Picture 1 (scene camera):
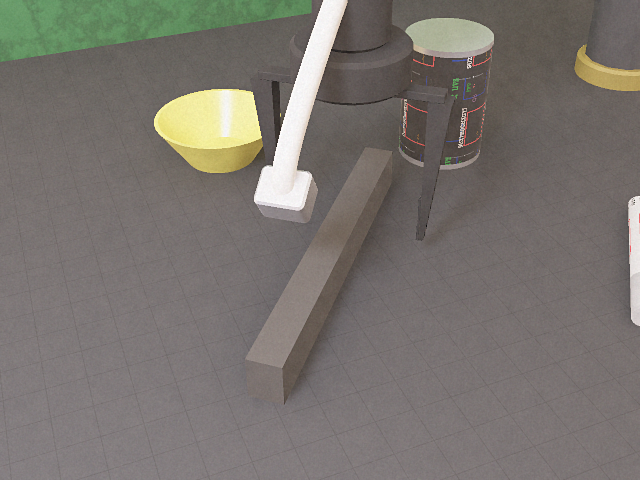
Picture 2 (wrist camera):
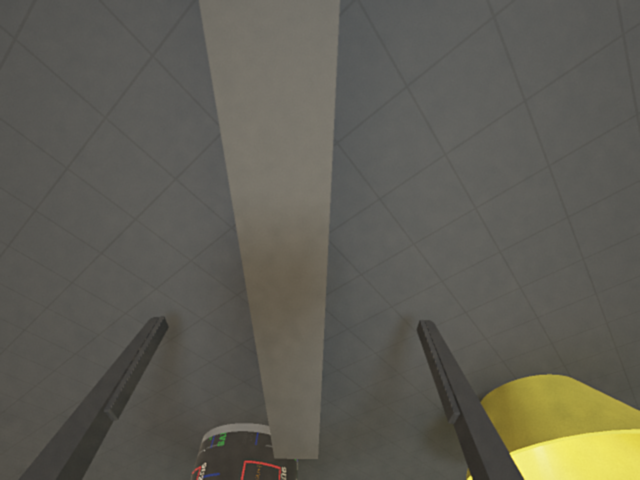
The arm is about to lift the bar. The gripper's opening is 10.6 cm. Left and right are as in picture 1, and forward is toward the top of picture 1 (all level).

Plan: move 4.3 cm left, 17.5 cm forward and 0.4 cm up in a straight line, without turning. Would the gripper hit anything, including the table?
Yes
